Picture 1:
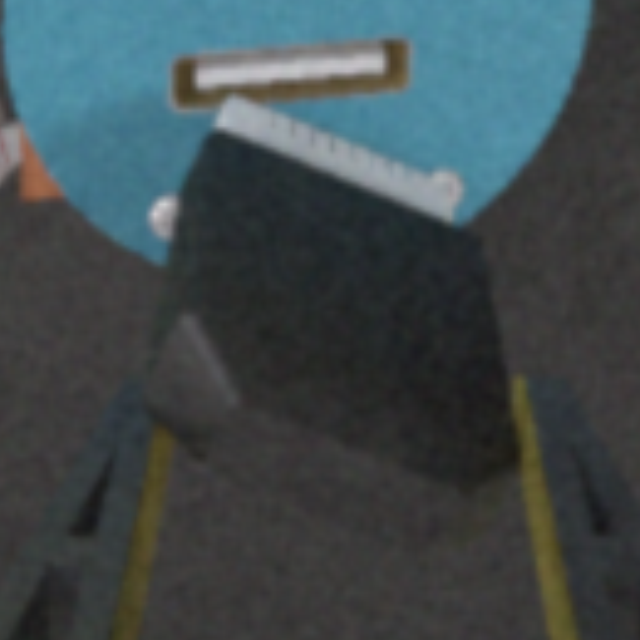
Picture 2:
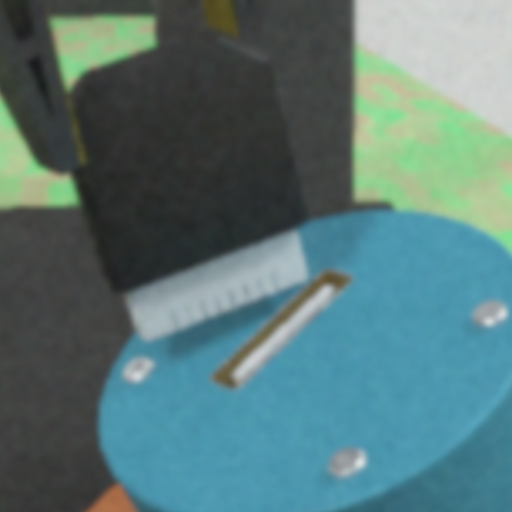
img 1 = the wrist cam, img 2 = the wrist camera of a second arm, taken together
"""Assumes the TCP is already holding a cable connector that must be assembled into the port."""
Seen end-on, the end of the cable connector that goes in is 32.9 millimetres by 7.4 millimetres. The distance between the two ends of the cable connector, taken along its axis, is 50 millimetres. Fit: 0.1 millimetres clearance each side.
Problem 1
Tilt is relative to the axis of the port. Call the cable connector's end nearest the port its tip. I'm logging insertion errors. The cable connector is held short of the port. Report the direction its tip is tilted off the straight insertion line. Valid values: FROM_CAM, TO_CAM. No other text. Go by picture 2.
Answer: TO_CAM
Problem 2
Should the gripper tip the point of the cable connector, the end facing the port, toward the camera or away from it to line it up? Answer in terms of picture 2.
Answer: Away from it
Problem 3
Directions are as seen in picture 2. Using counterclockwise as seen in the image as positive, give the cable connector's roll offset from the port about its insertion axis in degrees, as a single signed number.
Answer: -24
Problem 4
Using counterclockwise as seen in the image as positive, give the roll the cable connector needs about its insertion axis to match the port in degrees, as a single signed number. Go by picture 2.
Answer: 24
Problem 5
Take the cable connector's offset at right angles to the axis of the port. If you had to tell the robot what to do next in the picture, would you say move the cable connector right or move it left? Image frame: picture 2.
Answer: I'd say move it right.
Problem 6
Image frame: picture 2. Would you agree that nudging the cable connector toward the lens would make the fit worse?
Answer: No
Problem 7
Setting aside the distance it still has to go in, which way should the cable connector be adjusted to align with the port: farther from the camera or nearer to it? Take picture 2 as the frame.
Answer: Nearer
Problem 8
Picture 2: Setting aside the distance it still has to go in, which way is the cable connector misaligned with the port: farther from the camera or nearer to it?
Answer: Farther
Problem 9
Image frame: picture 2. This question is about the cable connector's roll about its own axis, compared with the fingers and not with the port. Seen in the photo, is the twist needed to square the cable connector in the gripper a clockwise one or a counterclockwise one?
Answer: It's a counterclockwise twist.
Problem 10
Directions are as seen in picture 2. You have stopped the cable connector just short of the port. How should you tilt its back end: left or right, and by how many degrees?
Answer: Left, 8°
